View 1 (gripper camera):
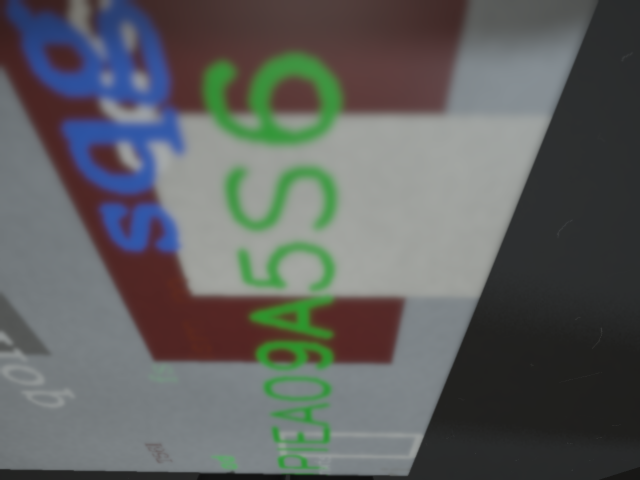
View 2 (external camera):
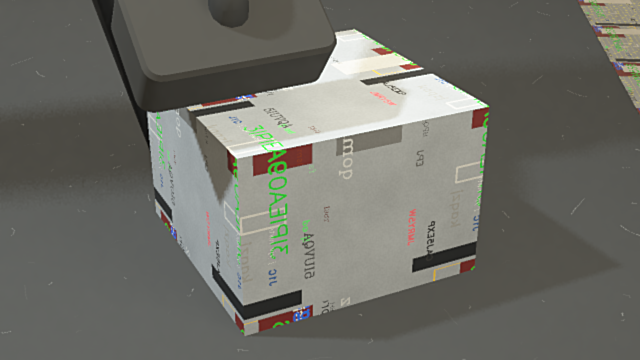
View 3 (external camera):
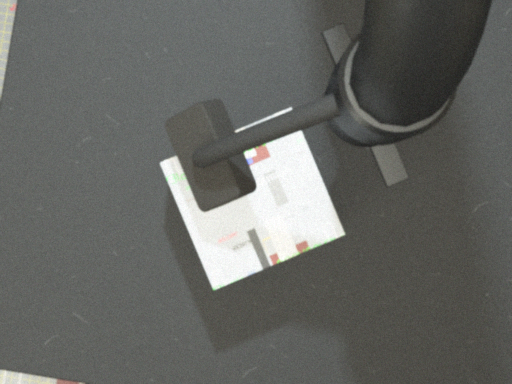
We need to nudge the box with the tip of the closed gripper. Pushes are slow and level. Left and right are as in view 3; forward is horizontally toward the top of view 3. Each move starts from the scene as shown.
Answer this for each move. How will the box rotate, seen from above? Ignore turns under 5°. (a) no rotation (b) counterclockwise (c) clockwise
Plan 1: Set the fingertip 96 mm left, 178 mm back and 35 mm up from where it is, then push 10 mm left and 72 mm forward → c
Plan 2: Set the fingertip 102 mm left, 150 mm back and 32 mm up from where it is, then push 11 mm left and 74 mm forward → c
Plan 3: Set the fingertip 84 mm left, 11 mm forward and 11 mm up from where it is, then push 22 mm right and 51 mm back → c
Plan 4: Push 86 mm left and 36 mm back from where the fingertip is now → b
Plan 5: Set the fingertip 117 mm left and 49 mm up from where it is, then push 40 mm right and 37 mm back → c
